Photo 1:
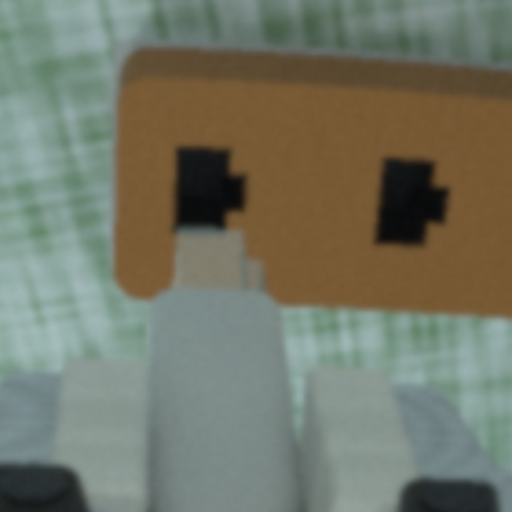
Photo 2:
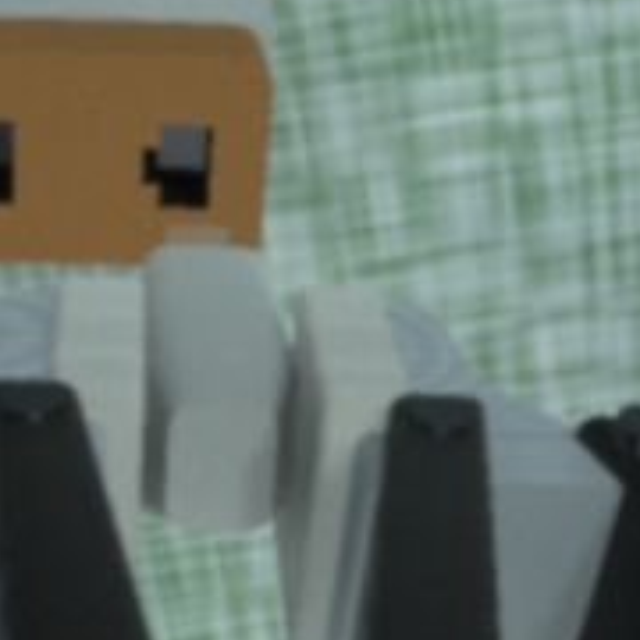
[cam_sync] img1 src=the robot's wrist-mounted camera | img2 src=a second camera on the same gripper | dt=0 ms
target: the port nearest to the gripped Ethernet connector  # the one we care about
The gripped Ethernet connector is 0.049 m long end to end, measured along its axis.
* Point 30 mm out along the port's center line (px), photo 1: (211, 285)
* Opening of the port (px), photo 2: (184, 167)
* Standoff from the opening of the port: 30.0 mm
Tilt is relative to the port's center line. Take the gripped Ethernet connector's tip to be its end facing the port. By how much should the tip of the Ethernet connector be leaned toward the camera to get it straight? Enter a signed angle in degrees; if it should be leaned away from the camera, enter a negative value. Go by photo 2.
8°
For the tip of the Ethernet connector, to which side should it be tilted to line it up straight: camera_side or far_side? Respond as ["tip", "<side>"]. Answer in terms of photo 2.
["tip", "camera_side"]
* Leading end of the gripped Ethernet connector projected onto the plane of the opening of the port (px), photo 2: (188, 175)
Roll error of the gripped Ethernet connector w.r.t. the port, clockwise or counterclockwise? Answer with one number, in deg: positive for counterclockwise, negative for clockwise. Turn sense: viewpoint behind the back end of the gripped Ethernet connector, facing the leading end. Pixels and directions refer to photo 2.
0
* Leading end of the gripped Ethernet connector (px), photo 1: (206, 276)
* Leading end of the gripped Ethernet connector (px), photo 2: (196, 275)
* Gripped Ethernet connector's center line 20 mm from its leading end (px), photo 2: (204, 338)
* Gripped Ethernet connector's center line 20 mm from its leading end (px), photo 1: (212, 388)
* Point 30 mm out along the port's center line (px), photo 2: (191, 266)
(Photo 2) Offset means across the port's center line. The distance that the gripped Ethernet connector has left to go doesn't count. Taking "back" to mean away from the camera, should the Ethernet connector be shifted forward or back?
forward
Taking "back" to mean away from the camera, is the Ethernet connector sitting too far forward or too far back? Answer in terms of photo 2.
too far back
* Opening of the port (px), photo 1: (201, 191)
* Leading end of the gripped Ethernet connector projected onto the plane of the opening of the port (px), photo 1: (197, 183)
